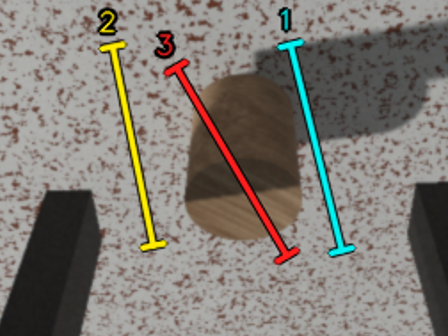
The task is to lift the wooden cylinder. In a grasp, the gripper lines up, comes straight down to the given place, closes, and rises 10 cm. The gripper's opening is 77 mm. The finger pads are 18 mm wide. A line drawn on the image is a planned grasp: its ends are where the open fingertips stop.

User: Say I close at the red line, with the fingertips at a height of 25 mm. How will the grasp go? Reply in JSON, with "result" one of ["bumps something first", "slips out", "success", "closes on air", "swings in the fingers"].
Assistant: {"result": "success"}
